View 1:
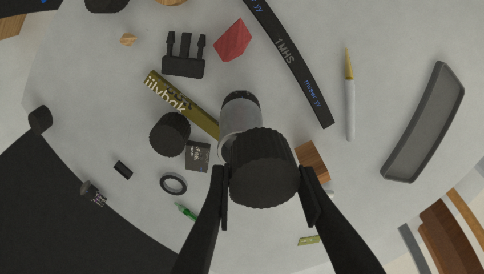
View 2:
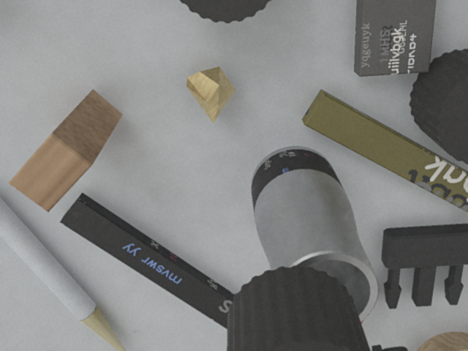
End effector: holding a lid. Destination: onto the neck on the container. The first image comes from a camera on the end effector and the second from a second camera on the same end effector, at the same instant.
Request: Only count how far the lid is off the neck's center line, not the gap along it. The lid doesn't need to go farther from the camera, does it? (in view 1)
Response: Yes, it does.
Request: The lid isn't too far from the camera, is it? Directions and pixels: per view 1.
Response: No, it isn't.
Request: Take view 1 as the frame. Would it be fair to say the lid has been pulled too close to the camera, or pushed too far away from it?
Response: pulled
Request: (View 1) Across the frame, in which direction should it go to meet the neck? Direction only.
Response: left
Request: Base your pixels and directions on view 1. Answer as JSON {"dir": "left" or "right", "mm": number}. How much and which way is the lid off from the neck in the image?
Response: {"dir": "right", "mm": 12.5}
